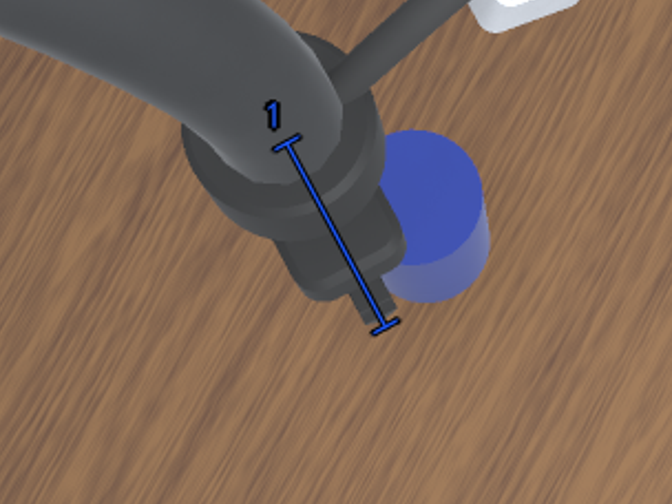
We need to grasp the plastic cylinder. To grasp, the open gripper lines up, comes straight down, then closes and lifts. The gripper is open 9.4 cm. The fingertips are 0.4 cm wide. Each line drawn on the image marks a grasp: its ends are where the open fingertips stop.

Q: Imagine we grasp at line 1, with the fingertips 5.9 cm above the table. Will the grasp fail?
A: Yes
